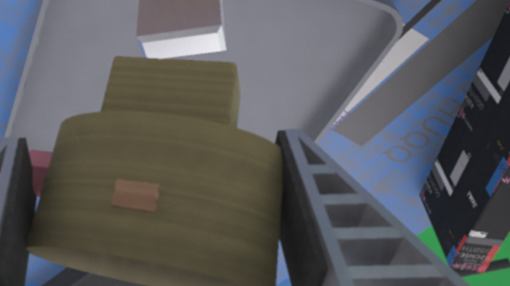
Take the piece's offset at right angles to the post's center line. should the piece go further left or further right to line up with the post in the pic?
further right
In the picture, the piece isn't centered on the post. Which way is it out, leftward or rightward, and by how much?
Leftward, 0.7 mm
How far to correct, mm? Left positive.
-0.7 mm
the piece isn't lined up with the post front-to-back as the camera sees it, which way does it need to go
back, away from the camera
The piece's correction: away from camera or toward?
Away from the camera.
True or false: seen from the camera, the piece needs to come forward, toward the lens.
False
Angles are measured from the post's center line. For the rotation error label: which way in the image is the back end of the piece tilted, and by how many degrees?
Left, 9°
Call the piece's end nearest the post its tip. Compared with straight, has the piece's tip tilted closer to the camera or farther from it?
Closer to the camera.
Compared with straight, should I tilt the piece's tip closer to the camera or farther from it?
Farther from the camera.
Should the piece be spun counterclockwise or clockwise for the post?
Counterclockwise
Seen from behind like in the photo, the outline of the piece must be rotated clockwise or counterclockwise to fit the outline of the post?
counterclockwise
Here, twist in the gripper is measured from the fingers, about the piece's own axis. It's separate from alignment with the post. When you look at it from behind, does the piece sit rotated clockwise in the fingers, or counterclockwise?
counterclockwise
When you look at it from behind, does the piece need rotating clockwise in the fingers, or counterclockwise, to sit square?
clockwise
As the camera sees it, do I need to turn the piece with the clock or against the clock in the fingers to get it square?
with
